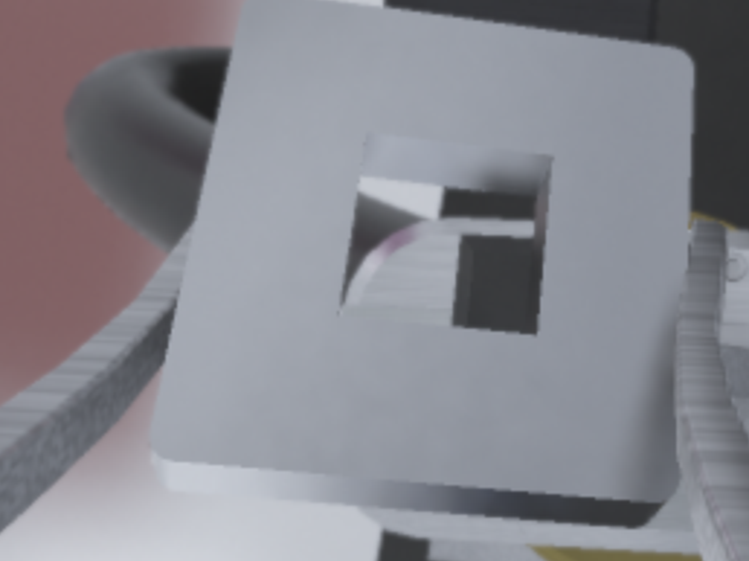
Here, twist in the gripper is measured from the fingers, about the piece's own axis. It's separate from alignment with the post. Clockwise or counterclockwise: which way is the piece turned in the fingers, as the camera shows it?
counterclockwise

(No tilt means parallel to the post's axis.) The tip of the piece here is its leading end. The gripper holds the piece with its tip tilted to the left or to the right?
The tip is tilted to the left.

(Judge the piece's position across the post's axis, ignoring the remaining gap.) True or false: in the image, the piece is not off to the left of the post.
False

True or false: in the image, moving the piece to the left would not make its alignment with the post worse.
False

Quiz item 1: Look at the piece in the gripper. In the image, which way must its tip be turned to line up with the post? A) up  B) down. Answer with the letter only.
A

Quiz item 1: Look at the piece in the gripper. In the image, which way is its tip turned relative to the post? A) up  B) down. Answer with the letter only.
B
